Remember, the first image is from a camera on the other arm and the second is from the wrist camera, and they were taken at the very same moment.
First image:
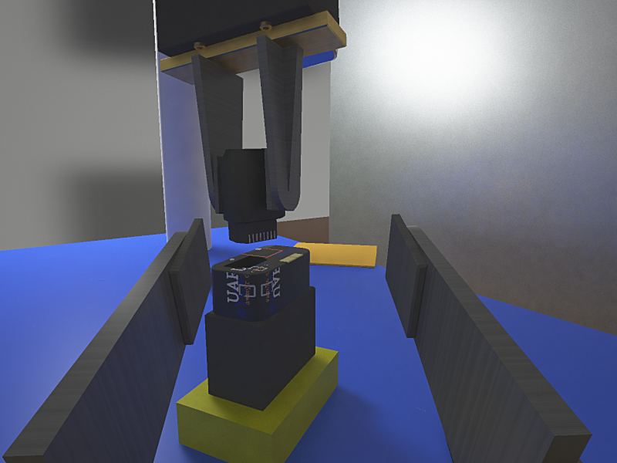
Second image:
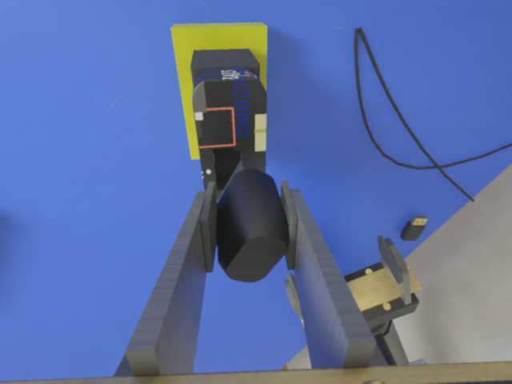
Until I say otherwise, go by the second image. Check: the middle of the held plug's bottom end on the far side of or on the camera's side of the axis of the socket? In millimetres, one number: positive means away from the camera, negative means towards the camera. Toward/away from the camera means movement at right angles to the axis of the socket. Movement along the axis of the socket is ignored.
0.5

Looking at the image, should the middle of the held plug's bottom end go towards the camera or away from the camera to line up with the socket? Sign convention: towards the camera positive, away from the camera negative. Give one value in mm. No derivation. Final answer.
0.5

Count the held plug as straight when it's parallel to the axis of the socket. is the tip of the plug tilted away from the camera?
no

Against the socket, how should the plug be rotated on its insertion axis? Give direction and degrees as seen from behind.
Anticlockwise 29°

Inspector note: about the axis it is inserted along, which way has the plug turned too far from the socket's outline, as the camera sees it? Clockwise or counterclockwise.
clockwise

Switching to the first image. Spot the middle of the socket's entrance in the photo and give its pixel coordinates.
(248, 262)

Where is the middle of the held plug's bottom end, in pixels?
(256, 238)

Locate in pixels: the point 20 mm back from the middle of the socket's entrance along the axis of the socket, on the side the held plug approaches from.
(246, 220)

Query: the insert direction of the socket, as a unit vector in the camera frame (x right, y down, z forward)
[0.00, 0.98, 0.18]

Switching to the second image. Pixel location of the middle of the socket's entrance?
(229, 169)

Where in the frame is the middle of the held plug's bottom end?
(242, 183)

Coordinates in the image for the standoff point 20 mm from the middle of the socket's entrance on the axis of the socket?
(232, 195)

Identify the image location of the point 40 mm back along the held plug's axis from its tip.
(255, 258)

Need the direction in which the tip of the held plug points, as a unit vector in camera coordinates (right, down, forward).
[-0.14, -0.61, 0.78]

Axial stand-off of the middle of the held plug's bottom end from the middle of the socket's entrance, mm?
11.7 mm

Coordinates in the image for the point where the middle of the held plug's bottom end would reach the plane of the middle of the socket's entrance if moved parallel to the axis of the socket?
(239, 169)

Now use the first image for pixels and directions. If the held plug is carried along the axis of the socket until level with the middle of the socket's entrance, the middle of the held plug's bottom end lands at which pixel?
(256, 263)

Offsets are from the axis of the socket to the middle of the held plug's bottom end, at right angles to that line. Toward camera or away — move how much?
2.7 mm away from the camera.

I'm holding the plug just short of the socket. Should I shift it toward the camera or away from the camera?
I should shift it away from the camera.

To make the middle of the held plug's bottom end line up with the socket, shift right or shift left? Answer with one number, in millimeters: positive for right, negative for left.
-4.0

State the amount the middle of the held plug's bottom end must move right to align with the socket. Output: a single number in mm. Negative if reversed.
-4.0
